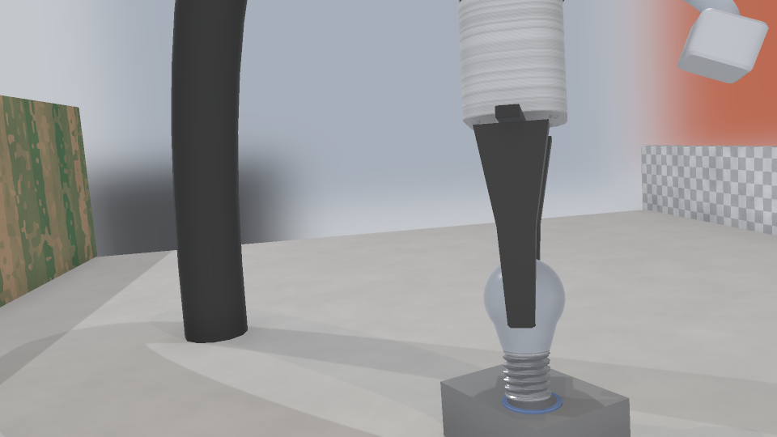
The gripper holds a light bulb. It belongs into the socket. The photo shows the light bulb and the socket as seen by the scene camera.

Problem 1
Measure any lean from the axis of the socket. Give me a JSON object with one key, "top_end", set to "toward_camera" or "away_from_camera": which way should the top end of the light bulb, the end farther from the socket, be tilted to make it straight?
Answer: {"top_end": "toward_camera"}
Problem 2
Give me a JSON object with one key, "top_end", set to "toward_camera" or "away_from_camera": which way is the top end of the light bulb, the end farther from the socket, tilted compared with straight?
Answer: {"top_end": "away_from_camera"}
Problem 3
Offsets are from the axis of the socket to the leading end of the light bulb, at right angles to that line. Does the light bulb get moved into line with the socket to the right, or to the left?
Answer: right
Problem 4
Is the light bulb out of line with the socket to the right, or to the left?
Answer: left
